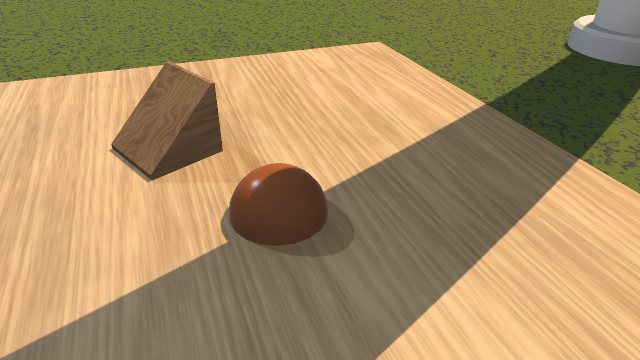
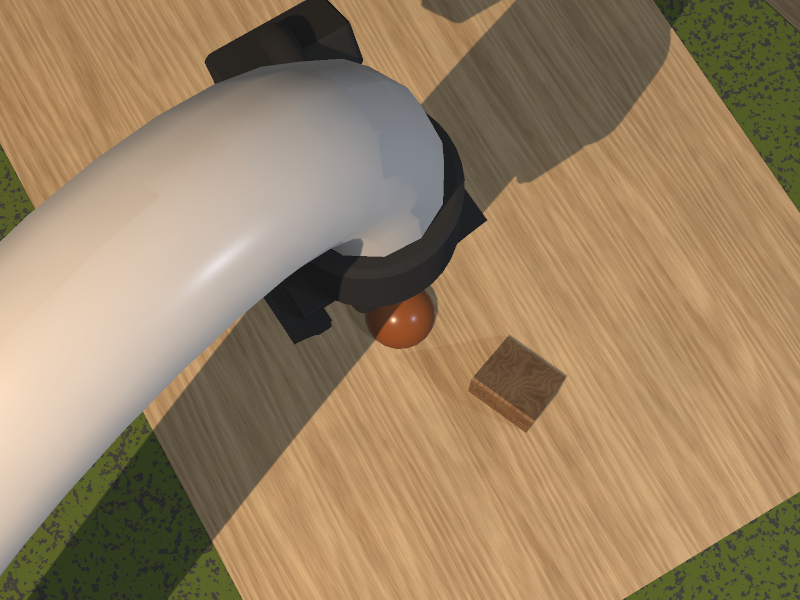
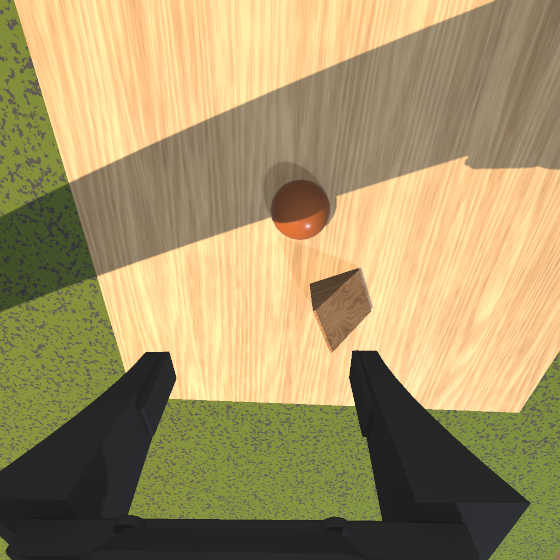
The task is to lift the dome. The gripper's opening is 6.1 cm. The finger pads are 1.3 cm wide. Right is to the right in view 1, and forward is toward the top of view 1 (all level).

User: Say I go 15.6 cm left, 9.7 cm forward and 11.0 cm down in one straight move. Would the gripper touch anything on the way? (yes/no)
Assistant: no
